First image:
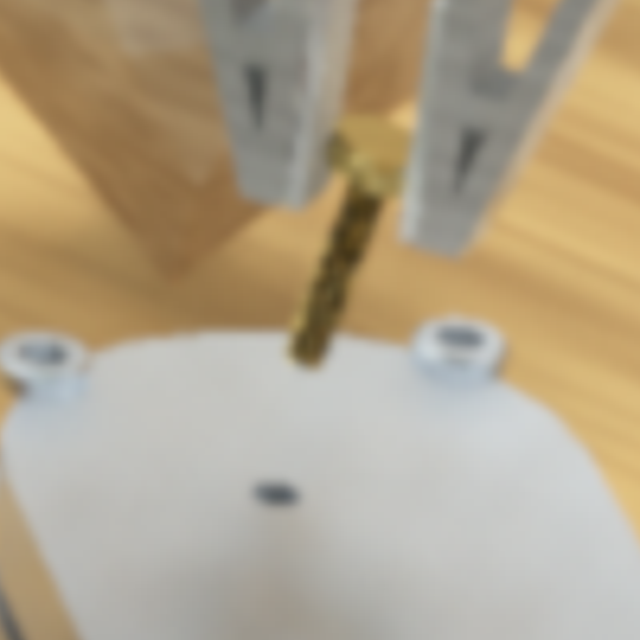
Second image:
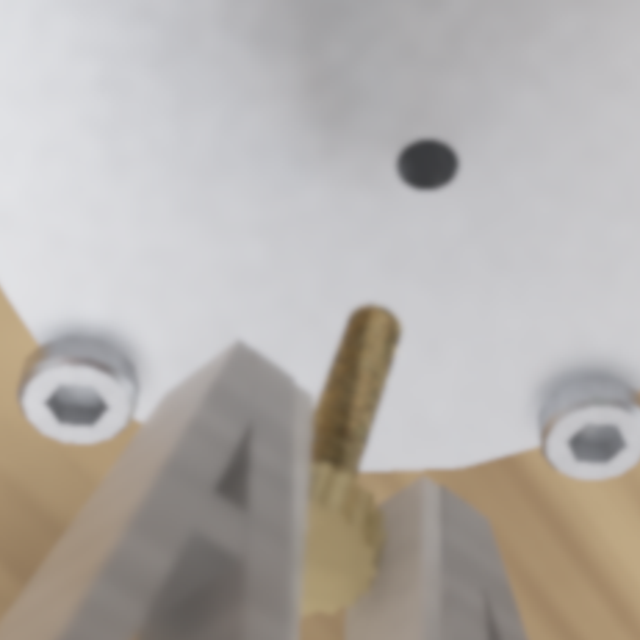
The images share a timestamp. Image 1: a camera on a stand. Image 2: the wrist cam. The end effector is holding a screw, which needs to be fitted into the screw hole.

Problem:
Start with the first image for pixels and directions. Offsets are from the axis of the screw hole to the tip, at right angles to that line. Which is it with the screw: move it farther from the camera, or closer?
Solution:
Move it closer to the camera, 5 mm.

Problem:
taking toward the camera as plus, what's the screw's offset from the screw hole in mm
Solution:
-5 mm

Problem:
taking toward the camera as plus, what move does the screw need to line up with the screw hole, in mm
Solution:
+5 mm

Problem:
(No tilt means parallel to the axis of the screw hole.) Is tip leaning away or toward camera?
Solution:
toward

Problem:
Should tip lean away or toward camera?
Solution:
away

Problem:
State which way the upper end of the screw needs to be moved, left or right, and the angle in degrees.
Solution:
Left, 13 degrees

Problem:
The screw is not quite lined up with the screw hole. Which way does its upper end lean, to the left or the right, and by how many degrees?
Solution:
To the right, 13°

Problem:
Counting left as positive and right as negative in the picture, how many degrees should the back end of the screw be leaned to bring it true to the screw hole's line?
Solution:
13°

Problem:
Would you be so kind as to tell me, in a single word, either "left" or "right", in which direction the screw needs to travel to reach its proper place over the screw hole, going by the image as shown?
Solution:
left

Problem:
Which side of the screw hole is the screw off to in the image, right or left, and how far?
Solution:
Right, 1 mm
